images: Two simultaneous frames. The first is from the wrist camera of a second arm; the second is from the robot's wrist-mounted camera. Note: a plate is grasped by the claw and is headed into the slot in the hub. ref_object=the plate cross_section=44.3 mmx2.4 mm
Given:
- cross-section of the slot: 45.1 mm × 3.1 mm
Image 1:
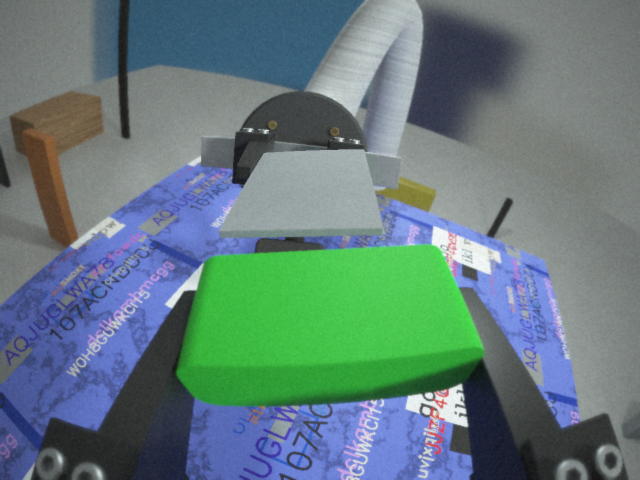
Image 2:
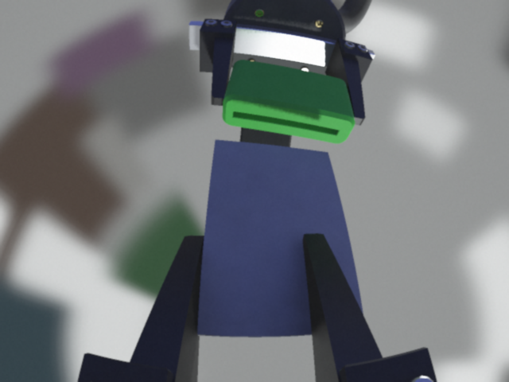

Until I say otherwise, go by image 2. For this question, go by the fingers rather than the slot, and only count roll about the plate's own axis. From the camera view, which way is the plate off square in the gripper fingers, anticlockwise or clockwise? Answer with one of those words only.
clockwise
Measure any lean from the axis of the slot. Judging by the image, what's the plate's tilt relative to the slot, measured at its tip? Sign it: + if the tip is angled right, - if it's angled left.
-6°
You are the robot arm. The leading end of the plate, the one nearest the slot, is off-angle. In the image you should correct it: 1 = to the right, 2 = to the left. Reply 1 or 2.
1
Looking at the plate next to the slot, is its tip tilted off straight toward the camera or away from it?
Its tip is tilted off away from the camera.
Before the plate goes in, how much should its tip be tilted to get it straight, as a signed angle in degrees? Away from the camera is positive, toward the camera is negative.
-6°
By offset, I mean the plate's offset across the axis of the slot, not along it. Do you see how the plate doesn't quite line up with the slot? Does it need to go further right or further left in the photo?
It needs to go further right.
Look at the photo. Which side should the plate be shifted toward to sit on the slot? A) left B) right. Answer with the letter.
B
